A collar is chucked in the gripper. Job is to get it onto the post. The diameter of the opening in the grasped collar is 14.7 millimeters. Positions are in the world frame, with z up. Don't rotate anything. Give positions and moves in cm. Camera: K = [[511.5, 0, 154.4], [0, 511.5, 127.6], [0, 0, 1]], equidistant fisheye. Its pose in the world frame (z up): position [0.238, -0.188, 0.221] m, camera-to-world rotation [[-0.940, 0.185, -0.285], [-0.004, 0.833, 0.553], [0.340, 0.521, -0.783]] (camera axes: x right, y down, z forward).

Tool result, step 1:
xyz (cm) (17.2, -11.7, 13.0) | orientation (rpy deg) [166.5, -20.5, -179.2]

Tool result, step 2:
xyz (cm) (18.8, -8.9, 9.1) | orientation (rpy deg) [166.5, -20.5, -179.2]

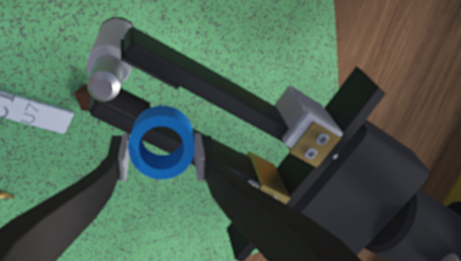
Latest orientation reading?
[166.5, -20.5, -179.2]
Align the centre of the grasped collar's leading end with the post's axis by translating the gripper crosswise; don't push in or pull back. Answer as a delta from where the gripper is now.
(1.9, -1.4, -0.9)
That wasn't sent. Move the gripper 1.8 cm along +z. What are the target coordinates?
(18.8, -8.9, 10.9)
